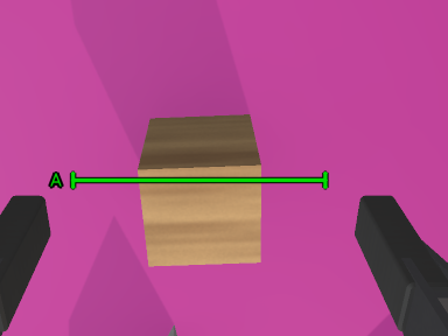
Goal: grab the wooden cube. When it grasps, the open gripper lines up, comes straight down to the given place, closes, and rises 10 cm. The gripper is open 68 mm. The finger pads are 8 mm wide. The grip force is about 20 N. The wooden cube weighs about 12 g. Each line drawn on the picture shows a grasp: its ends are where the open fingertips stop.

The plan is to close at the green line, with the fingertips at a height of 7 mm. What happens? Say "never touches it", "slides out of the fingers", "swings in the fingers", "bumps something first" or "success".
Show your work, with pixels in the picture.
Open fingertips: [73, 180] and [325, 180]
Way in: clear.
The fingers overlap it by 20 mm from their tips.
Width at the pads: 26 mm
Once gripped, the pads press on it head-on.
Weight: about 12 g
Center of mass: [202, 186], 2 mm horizontally from the middle of where it's gripped
The pads can hold that.
Answer: success
